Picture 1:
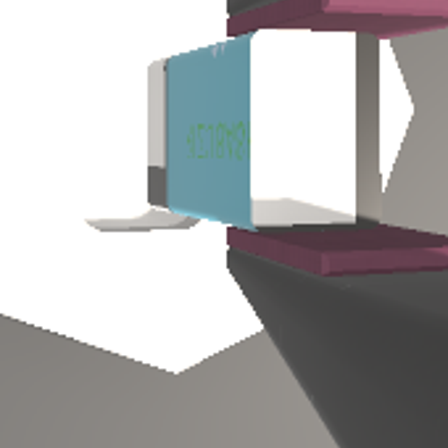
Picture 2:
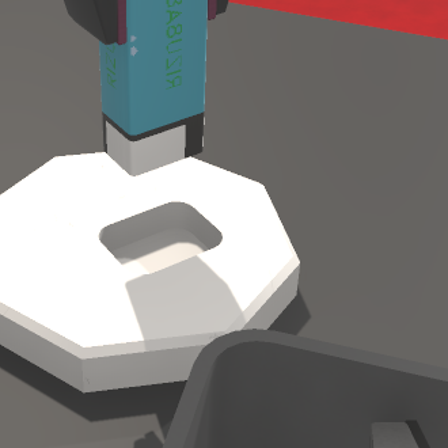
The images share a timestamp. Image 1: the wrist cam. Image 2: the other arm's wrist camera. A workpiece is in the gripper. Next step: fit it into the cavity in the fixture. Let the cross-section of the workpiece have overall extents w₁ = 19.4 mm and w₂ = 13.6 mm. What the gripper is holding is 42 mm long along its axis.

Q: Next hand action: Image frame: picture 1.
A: It's lined up and straight, so guide it straight in.
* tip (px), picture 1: (197, 134)
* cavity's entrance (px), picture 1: (145, 143)
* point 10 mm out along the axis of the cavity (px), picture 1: (161, 143)
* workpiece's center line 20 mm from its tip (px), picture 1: (245, 133)
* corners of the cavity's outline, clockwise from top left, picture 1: (75, 53), (211, 57), (211, 229), (75, 233)
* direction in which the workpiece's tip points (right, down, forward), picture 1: [-0.38, 0.01, 0.93]
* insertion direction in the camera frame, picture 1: [-0.37, 0.00, 0.93]
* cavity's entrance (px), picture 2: (160, 236)
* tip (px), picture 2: (153, 150)
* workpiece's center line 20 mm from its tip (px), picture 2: (152, 71)
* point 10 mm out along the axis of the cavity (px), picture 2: (160, 202)
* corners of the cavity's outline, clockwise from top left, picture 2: (90, 231), (182, 197), (231, 240), (135, 280)
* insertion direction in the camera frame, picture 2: [0.02, 0.82, 0.57]
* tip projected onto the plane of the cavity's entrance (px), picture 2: (153, 235)
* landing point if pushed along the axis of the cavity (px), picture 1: (153, 134)
